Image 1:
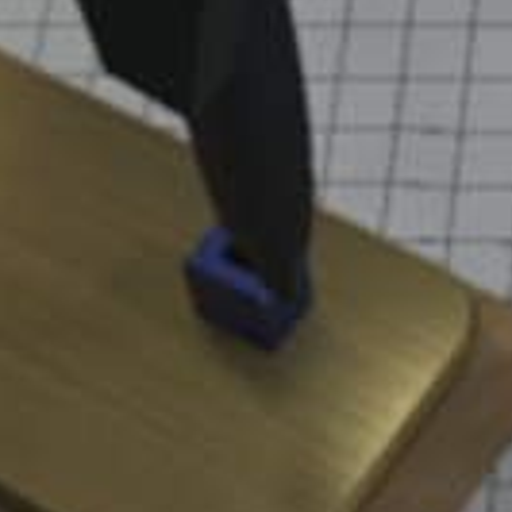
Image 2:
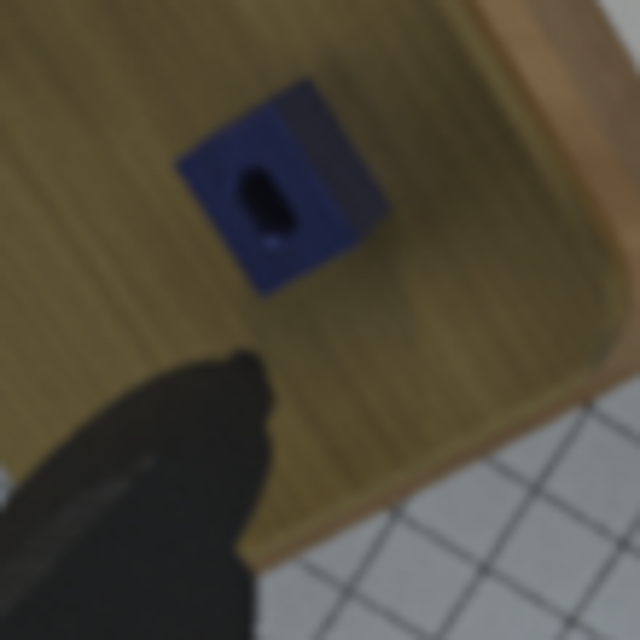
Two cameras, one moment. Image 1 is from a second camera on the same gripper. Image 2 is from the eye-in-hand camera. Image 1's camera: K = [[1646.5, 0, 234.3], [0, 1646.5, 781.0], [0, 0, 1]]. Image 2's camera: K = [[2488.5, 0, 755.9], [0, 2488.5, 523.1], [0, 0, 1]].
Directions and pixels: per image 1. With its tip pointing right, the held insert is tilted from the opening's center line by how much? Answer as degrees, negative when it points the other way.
0
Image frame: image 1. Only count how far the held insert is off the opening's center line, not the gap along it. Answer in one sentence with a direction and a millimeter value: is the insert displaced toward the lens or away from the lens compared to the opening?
It is displaced 9.0 mm toward the lens.
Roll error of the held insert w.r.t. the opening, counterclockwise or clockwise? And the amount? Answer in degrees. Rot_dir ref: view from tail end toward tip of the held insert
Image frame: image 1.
clockwise, 16 degrees
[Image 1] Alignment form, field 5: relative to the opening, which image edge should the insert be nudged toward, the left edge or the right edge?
Left edge
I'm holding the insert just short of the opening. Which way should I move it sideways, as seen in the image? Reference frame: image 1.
Left.
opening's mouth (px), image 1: [242, 254]
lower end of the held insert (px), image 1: [278, 287]
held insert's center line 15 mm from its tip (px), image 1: [258, 181]
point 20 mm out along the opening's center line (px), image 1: [212, 113]
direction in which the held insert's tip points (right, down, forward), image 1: [0.14, 0.33, 0.93]
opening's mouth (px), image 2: [264, 205]
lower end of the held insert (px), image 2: [253, 380]
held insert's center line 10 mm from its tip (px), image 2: [204, 436]
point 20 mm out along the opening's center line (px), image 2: [162, 301]
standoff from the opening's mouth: 5.8 mm
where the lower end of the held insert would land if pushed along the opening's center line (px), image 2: [279, 350]
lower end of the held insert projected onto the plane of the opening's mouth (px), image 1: [285, 323]
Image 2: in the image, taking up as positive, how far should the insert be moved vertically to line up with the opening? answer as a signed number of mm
+9.4 mm
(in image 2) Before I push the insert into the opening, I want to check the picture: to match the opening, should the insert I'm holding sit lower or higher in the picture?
higher
